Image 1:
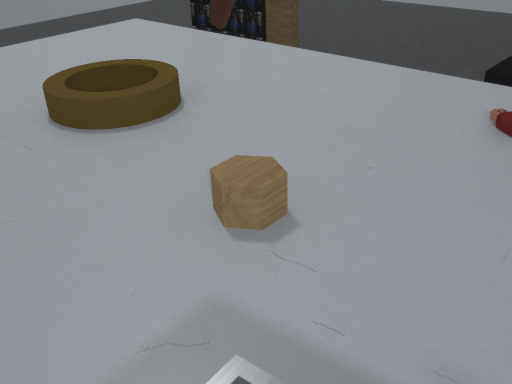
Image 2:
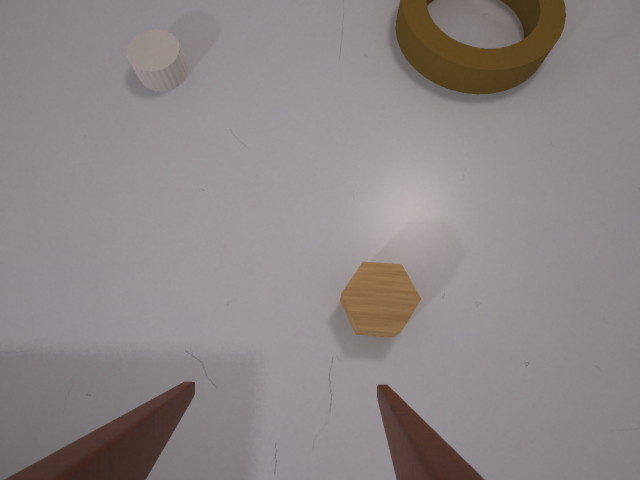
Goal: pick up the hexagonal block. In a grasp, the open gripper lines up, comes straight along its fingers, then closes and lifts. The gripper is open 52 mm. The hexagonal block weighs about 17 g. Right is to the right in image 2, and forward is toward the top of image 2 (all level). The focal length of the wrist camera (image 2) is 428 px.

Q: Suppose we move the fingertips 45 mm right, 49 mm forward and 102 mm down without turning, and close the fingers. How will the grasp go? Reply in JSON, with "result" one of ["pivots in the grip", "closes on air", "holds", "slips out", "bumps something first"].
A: {"result": "holds"}
